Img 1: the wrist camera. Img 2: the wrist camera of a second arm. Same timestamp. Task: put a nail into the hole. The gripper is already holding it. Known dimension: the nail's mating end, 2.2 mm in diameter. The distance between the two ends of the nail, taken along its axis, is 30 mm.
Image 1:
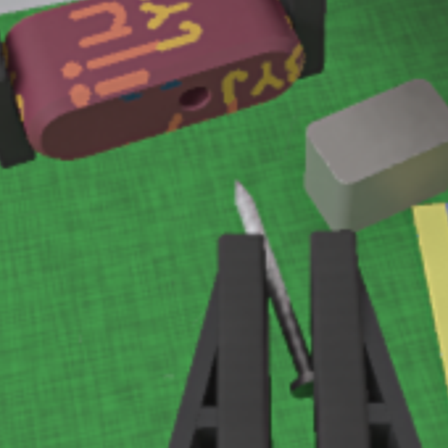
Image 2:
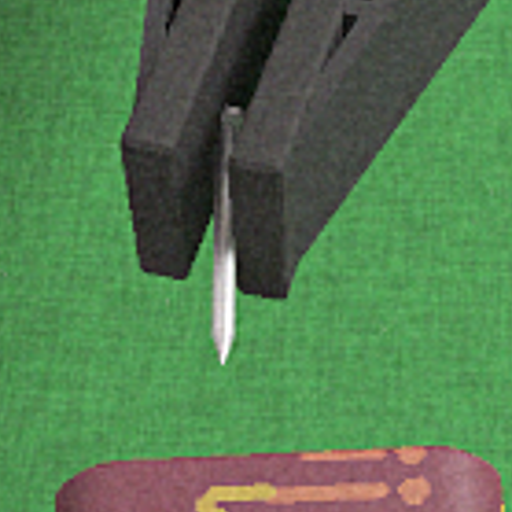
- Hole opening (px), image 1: (194,99)
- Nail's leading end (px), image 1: (237,181)
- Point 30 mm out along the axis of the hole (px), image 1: (271,289)
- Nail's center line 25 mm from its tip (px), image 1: (299,353)
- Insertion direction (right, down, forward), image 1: [-0.32, -0.82, 0.47]
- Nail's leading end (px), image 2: (222,363)
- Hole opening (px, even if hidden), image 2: (239,487)
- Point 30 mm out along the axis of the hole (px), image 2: (231,221)
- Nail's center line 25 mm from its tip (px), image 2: (226,157)
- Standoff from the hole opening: 14 mm
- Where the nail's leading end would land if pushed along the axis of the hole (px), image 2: (225,491)
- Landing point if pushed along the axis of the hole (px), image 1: (203,99)

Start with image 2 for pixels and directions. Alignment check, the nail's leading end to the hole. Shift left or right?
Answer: Right

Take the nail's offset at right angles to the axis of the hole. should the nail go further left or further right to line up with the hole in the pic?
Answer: further right

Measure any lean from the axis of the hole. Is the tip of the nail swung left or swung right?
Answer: It's swung left.

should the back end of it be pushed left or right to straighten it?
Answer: left
